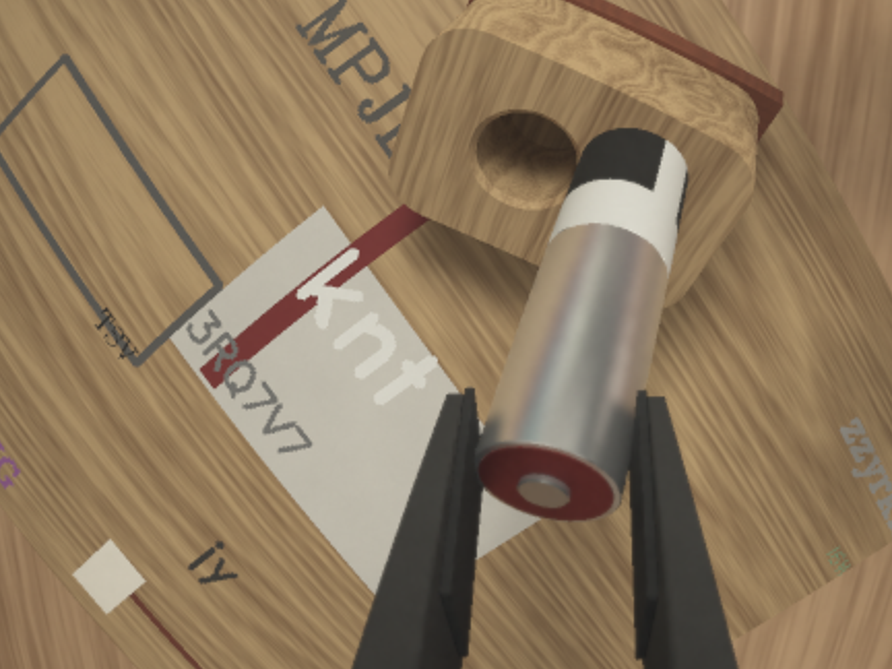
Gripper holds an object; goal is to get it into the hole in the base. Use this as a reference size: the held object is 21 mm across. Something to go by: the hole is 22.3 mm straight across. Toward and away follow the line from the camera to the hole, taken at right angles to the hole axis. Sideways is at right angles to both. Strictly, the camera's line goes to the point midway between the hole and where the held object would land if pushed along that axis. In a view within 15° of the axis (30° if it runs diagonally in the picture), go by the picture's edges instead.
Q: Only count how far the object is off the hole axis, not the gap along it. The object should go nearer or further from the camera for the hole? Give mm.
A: Further, 14.9 mm.

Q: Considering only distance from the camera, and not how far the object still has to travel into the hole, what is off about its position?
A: It is too close to the camera

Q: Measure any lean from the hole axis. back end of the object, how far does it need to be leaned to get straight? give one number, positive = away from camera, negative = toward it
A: -6.4°

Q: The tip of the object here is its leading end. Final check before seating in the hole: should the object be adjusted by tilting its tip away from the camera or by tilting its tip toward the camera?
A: It should be adjusted by tilting its tip 6.4° away from the camera.

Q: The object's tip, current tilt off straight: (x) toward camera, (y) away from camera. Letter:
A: x

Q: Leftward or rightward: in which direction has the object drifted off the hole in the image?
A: Rightward
